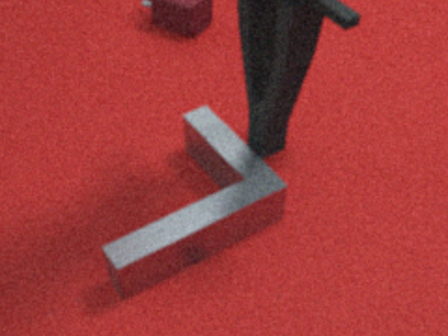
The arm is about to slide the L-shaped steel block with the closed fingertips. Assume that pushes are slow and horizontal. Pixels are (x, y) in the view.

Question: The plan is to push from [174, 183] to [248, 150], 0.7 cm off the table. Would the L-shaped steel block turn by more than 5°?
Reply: Yes
